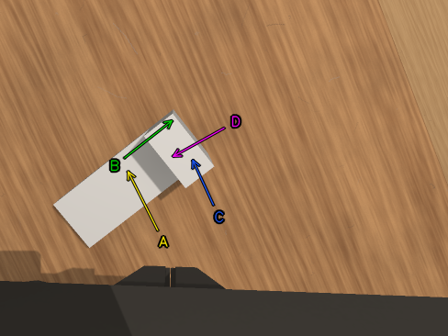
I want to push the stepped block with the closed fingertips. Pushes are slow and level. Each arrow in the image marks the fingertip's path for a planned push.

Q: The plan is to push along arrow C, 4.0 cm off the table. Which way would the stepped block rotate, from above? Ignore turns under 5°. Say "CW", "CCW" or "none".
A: CCW
